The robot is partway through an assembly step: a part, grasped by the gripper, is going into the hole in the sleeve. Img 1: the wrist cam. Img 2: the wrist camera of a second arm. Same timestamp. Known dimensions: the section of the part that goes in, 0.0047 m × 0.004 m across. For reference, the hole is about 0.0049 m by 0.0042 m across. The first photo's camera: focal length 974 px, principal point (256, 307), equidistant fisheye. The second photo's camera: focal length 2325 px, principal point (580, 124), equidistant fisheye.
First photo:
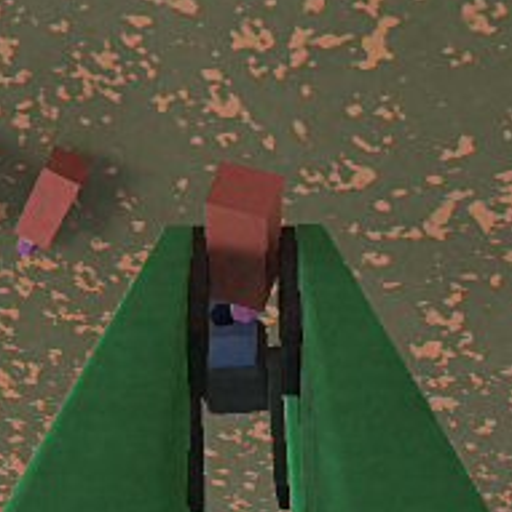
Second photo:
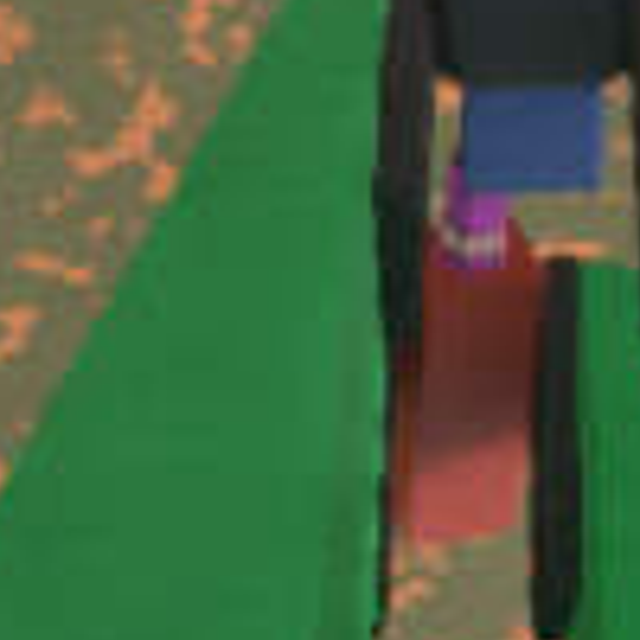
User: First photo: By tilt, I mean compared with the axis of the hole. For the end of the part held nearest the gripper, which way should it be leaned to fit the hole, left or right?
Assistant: left

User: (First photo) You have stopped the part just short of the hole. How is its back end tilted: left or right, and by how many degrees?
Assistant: Right, 5°

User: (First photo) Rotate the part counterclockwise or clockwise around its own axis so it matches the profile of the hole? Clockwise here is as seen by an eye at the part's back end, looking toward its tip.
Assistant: counterclockwise

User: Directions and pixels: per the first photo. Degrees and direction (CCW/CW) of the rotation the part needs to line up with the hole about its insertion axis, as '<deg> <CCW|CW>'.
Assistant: 19 CCW

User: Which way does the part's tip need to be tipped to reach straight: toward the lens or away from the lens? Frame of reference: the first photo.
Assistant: Toward the lens, by 6°.

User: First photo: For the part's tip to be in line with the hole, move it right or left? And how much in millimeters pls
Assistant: left, 3.3 mm

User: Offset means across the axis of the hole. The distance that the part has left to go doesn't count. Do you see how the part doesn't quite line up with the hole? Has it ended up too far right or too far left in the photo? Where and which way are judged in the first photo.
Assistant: It's ended up too far right.
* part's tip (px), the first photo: (244, 311)
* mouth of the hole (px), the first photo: (223, 314)
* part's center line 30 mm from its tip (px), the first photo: (243, 201)
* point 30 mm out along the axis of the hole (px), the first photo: (197, 191)
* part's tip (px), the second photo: (481, 156)
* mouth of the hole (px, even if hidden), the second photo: (531, 149)
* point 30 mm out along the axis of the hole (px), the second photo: (532, 447)
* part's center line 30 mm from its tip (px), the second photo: (449, 478)
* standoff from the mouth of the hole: 0.5 mm
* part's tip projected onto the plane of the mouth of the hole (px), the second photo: (480, 150)
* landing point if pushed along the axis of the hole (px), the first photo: (244, 313)

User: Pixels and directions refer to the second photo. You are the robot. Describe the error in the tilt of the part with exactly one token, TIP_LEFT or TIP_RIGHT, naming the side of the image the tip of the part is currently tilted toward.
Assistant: TIP_RIGHT

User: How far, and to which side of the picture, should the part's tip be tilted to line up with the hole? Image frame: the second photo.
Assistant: 6° to the left
